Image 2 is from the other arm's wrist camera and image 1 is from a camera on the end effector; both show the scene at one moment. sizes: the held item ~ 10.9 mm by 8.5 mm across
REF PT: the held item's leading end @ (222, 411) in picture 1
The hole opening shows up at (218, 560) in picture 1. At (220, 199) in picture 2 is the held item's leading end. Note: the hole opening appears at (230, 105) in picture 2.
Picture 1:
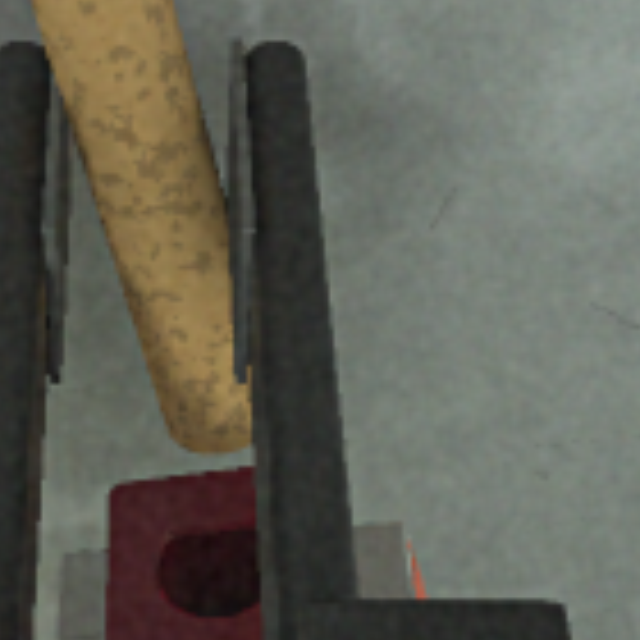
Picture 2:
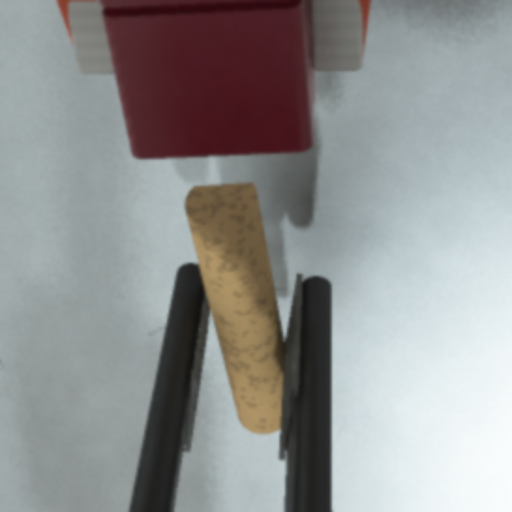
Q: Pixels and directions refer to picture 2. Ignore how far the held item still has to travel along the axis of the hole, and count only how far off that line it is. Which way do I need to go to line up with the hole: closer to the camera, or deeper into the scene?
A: Closer to the camera.

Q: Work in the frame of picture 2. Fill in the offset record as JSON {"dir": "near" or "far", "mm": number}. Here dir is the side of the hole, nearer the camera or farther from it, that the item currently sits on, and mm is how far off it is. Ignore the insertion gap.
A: {"dir": "far", "mm": 3.6}

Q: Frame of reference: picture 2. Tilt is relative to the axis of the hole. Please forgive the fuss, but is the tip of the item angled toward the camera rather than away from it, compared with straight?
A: Yes

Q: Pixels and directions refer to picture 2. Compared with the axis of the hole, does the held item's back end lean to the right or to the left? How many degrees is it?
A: 3° right

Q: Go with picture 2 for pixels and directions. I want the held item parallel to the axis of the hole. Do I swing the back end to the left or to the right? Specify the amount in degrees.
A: 3° left
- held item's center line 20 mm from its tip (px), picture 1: (175, 252)
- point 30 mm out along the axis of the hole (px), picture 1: (159, 363)
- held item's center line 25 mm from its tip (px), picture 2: (244, 305)
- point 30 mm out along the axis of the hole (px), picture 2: (252, 266)
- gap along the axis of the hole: 1.89 cm
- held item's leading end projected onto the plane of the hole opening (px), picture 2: (204, 94)
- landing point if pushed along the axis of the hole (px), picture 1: (255, 531)
